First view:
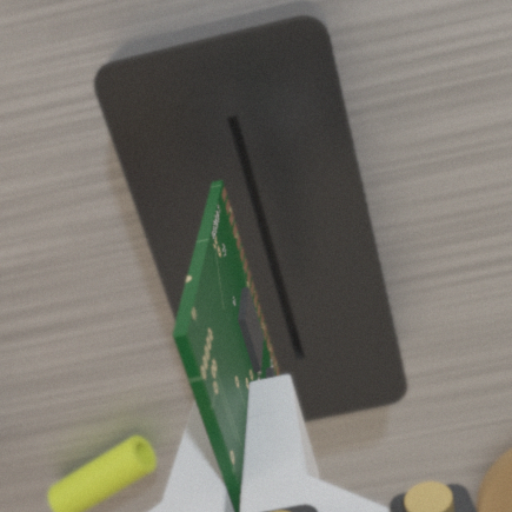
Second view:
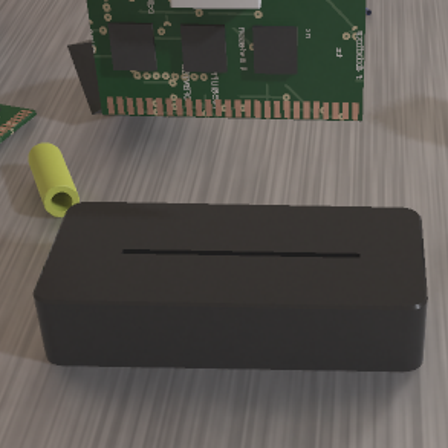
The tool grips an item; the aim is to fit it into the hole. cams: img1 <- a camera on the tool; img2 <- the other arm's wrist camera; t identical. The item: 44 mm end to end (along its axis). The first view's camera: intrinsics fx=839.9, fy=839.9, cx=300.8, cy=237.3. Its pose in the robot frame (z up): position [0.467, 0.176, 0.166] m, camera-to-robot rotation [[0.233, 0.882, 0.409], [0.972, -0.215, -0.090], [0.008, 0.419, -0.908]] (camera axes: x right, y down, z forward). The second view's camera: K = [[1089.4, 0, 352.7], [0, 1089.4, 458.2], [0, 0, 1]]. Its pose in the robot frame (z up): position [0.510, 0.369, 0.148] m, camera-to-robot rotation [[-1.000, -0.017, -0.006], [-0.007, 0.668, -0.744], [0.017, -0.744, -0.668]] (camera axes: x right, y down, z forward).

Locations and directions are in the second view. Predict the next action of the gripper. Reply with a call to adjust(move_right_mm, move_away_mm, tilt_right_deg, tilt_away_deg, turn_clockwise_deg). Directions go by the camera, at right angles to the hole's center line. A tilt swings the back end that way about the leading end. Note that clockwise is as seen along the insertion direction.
adjust(0.1, -0.1, 0, 0, 0)
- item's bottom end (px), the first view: [262, 332]
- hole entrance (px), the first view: [268, 245]
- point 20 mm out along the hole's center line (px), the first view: [265, 294]
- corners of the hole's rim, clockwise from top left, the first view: [227, 119], [237, 117], [304, 356], [295, 358]
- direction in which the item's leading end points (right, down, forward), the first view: [0.00, -0.42, 0.91]
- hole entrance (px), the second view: [241, 253]
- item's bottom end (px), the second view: [232, 116]
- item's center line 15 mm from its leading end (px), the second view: [228, 44]
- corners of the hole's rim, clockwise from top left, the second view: [124, 249], [358, 253], [358, 257], [123, 253]
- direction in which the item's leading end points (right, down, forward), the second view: [-0.02, 0.75, 0.67]
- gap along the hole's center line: 32 mm
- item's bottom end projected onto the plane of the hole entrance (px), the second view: [241, 253]
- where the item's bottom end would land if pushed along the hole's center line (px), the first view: [268, 246]
